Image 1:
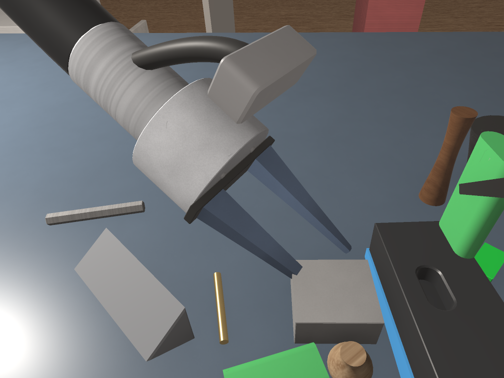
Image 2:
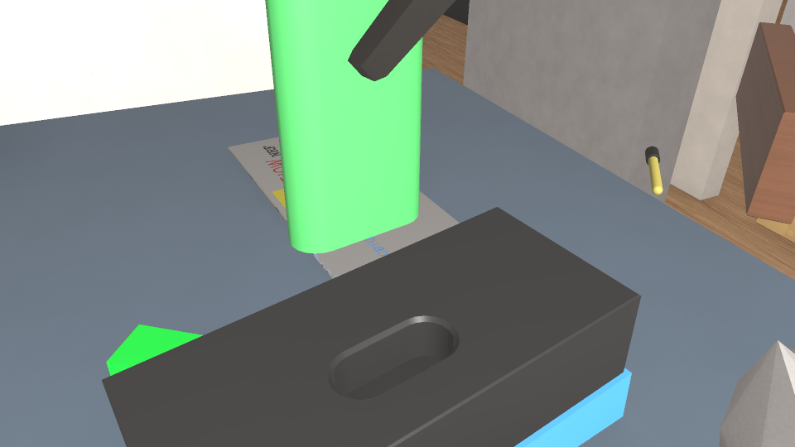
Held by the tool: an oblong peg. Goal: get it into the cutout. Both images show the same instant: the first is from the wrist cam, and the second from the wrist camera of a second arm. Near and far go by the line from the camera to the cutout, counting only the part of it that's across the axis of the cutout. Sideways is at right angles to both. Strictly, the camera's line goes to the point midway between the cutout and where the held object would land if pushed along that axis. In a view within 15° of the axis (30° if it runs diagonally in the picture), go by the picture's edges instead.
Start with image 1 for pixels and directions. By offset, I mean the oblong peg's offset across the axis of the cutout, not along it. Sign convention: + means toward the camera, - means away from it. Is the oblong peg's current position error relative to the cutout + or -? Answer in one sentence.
The error is -.
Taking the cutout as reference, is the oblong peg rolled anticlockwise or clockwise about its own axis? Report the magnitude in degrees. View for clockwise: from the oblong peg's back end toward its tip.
Anticlockwise, 1 deg
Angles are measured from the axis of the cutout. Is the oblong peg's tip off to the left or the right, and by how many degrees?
The left, 4°
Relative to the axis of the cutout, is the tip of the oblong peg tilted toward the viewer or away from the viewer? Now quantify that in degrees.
Away, 2 deg
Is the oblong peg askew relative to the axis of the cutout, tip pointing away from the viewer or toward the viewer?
Away
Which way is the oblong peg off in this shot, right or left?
It's off to the right.
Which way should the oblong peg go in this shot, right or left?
It should go left.
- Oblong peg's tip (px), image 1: [456, 237]
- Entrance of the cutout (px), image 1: [435, 286]
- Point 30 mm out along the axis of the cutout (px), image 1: [450, 249]
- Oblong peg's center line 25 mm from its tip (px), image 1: [475, 202]
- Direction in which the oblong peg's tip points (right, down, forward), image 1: [0.02, 0.76, 0.65]
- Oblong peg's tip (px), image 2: [356, 224]
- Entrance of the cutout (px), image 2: [395, 354]
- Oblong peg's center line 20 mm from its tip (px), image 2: [352, 125]
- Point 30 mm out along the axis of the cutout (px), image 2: [388, 243]
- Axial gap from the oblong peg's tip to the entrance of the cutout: 3.39 cm
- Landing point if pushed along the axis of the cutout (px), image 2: [368, 352]
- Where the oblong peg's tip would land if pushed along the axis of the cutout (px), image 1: [439, 280]
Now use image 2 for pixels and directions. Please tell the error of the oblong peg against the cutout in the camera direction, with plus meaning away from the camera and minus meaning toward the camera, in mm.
+1.3 mm
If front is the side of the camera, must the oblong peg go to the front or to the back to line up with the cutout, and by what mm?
To the front, 1.3 mm.
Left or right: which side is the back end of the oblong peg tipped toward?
Right
